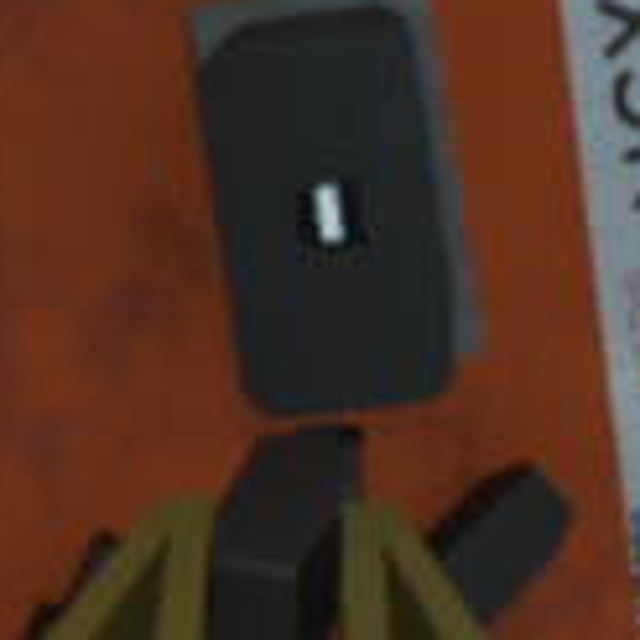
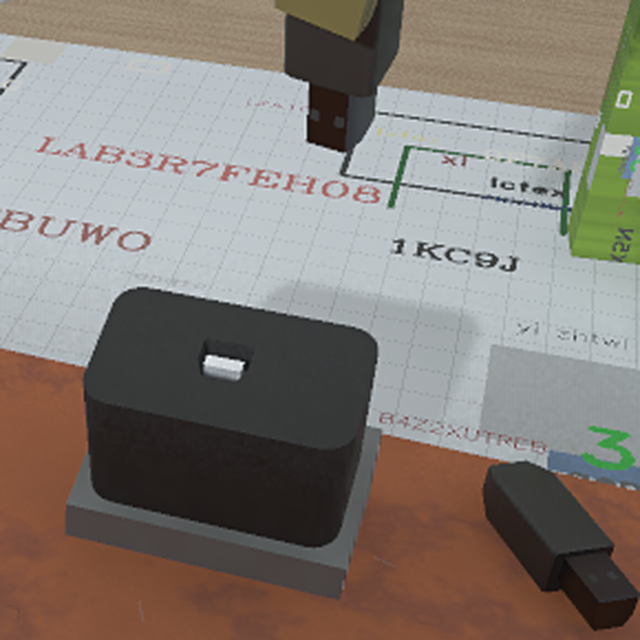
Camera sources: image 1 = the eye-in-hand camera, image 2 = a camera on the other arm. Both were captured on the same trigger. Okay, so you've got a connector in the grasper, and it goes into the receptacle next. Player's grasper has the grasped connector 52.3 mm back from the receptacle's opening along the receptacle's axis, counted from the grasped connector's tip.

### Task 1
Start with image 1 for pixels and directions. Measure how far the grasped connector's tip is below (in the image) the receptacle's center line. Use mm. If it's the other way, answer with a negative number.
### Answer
14.0

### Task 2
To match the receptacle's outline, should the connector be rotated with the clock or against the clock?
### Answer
against

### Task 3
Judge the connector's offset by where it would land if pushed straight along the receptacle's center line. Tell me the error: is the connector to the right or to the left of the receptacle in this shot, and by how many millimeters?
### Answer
To the right, 2.5 millimeters

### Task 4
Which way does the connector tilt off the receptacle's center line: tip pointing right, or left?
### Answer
Right
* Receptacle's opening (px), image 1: (328, 214)
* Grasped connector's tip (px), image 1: (325, 461)
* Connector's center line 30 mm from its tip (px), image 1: (274, 569)
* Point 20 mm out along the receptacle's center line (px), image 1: (319, 249)
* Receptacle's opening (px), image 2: (224, 360)
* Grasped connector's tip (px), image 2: (336, 130)
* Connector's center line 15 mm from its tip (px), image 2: (342, 46)
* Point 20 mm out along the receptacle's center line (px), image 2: (227, 277)
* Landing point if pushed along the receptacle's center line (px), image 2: (307, 375)
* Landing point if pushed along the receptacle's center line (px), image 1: (348, 328)

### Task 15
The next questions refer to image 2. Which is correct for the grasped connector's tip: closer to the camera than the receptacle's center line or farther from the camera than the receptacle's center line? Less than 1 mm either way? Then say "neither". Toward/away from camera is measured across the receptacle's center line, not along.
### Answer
Closer

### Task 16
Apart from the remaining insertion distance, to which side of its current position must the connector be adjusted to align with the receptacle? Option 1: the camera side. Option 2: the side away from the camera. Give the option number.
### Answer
2
